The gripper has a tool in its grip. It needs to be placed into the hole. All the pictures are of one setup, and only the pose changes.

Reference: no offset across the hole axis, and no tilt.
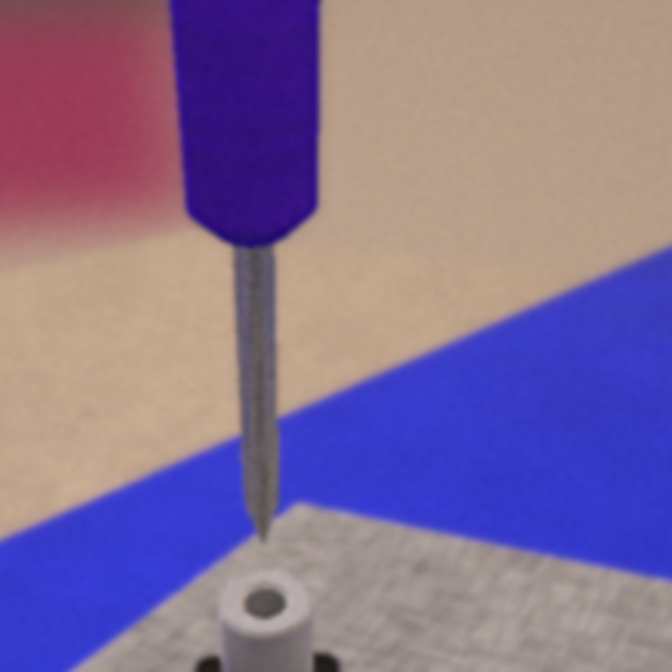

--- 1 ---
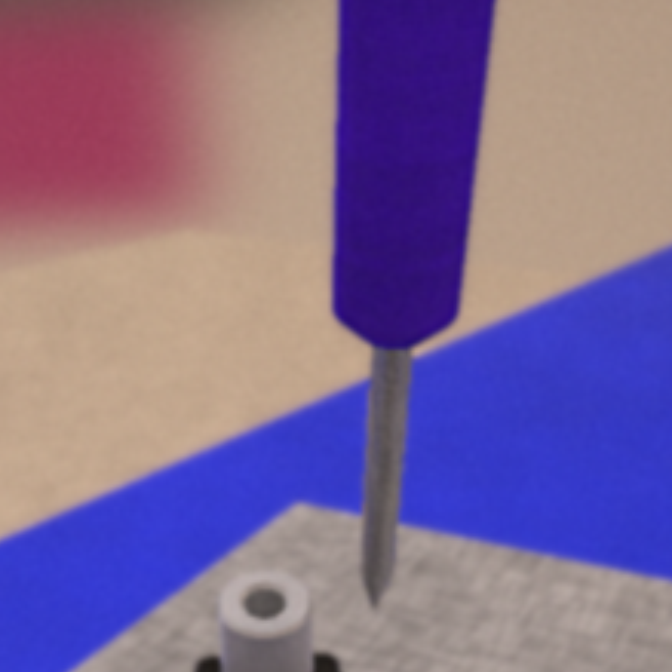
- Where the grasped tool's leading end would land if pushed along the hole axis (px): (374, 608)
